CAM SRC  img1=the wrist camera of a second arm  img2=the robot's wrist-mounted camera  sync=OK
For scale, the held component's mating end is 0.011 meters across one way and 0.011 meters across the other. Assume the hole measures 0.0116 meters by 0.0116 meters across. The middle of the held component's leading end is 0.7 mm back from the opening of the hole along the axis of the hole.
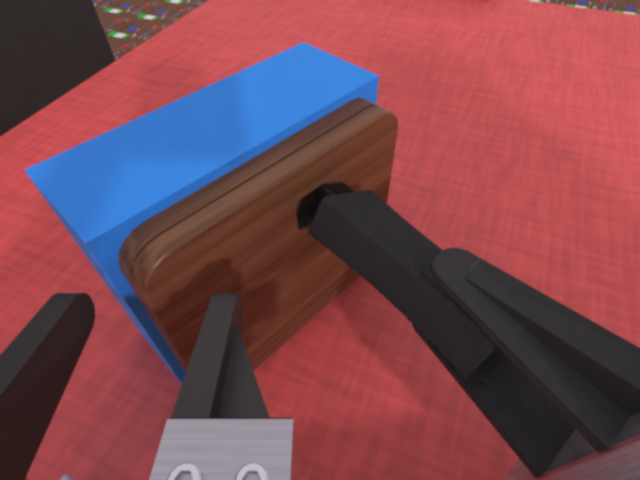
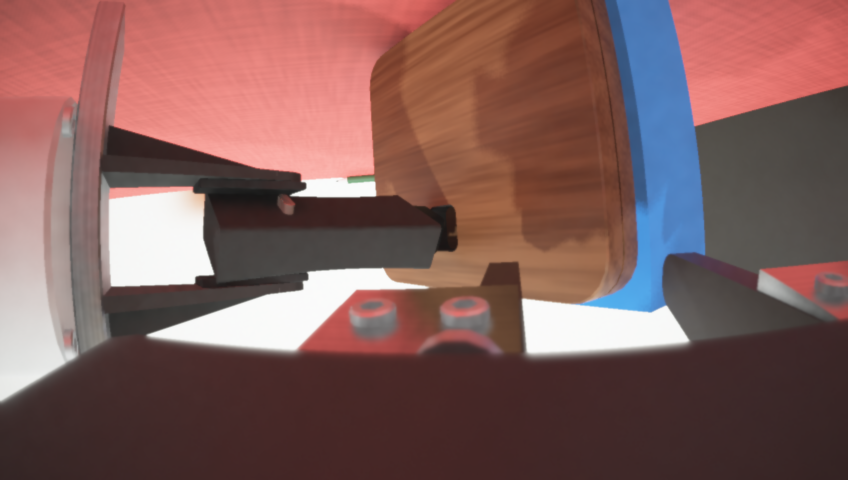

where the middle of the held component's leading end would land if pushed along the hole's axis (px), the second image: (432, 229)
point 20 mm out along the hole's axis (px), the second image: (375, 233)
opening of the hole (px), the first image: (312, 207)
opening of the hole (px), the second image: (442, 228)

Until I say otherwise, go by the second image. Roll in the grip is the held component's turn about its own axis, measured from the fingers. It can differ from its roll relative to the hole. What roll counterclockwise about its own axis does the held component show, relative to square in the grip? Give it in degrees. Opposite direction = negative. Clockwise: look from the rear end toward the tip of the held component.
-27
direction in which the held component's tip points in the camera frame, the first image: [-0.65, -0.60, 0.46]

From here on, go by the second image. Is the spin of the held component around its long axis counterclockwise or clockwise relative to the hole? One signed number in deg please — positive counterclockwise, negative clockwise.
-27
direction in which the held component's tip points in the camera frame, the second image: [0.79, -0.02, 0.61]
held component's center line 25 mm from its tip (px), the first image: (390, 251)

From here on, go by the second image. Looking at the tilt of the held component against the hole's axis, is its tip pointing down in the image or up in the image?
down

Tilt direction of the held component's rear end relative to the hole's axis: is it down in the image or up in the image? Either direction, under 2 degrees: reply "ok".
up
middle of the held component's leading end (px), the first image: (326, 198)
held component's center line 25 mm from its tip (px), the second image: (348, 231)
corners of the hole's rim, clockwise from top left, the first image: (296, 202), (326, 181), (327, 210), (298, 231)
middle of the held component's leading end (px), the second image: (430, 230)

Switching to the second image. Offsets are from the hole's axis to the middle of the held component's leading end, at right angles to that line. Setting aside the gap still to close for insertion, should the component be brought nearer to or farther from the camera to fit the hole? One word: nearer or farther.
nearer

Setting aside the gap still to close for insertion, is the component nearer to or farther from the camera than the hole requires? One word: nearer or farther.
farther

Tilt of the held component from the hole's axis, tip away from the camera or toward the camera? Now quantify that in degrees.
away, 4 degrees

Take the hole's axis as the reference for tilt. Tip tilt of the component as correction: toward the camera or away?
As correction, the tip should be tilted 4° toward the camera.
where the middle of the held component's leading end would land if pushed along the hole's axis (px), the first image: (325, 197)
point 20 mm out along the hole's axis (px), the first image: (366, 244)
